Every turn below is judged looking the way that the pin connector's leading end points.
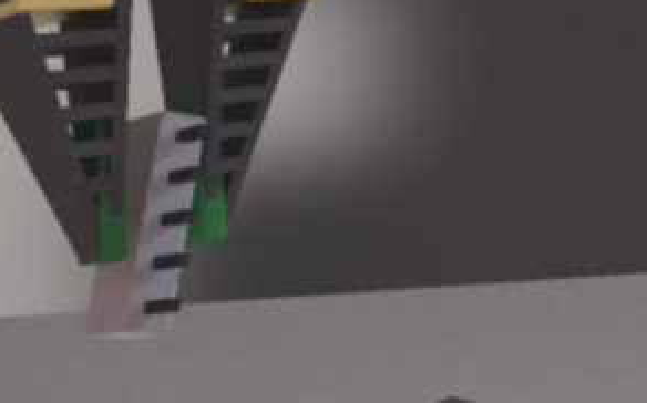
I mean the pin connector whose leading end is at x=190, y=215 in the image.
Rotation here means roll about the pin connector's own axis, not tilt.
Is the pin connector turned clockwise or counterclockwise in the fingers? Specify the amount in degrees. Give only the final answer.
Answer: counterclockwise, 15°

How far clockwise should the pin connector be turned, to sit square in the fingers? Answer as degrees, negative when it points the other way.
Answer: 15
